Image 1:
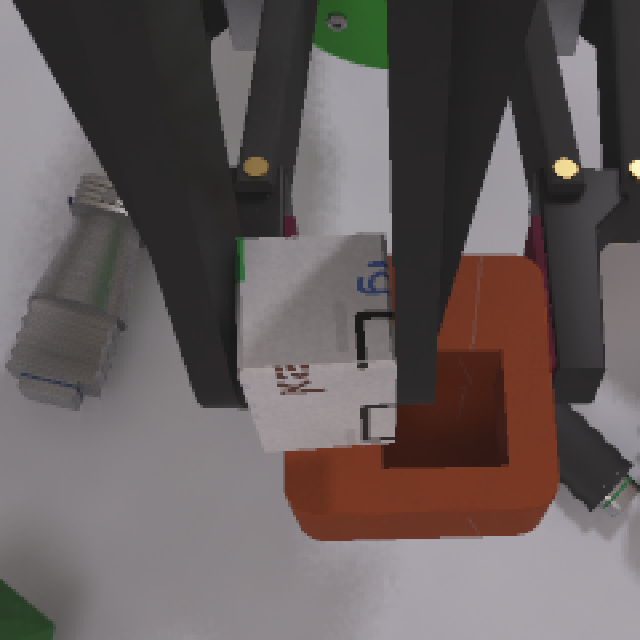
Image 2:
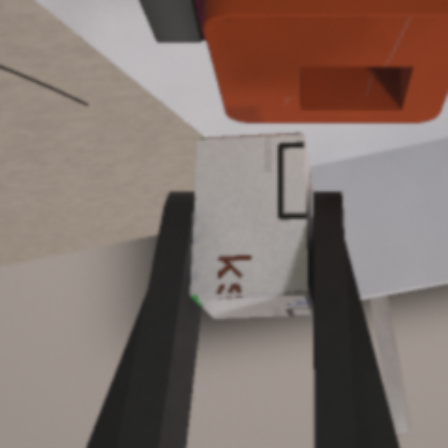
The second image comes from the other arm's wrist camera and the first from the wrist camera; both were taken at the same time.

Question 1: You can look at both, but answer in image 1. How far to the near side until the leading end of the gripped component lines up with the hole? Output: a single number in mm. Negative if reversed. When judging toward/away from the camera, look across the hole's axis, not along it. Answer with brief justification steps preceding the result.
Image 1: leading end at [326, 390], hole at [443, 407]
Image 2: leading end at [257, 152], hole at [353, 89]
Let g be the gap along the axis, d the offset away from image 1's camera, and s the offset to the right in image 1
s ≈ -18.2 mm
In image 1 it looks 0.6 mm out along the axis: 0.36 g + 0.92 d + 0.16 s = 0.6
In image 2 it looks 11.2 mm out along the axis: 0.91 g - 0.41 d + 0.01 s = 11.2
Solving: g = 12.1 mm, d = -0.9 mm
So: -0.9
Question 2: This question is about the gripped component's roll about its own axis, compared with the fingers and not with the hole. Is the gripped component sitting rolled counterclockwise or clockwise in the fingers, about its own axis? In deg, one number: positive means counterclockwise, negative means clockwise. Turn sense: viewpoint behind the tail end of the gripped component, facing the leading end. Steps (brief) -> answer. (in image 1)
Across its leading end, its midline runs from [267, 394] to [384, 386]
Square in the fingers, that would run from [267, 390] to [385, 390]
So it's rolled about 4° counterclockwise
So: +4
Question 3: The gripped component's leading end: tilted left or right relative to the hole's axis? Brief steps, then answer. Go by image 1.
Leading end at [326, 390]
20 mm back along its center line: [318, 328]
If it were straight, that would be at [313, 332]
The difference has a component of 4.5 px right
At about 7.81 px/mm, that's 4.5 / 7.81 = 0.6 mm
Its tail end leans asin(0.6 / 20) = 2° that way, so its leading end points left
So: Left
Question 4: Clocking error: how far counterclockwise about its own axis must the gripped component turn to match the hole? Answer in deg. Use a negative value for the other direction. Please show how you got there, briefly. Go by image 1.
Across its leading end, its midline runs from [267, 394] to [384, 386]
Matched to the hole, that would run from [267, 390] to [385, 390]
So it's rolled about 4° counterclockwise
So: -4
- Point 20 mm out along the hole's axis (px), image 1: [449, 358]
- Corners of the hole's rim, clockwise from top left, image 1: [380, 351], [502, 349], [509, 465], [381, 468]
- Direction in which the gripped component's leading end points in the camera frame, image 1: [-0.10, 0.34, 0.93]
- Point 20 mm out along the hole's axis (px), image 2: [356, 191]
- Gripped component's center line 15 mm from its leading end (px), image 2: [256, 232]
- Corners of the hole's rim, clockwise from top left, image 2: [299, 66], [413, 66], [402, 110], [300, 110]
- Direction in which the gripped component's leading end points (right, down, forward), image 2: [-0.03, -0.88, 0.47]
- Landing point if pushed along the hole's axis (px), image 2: [259, 93]
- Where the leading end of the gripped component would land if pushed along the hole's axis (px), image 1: [332, 418]
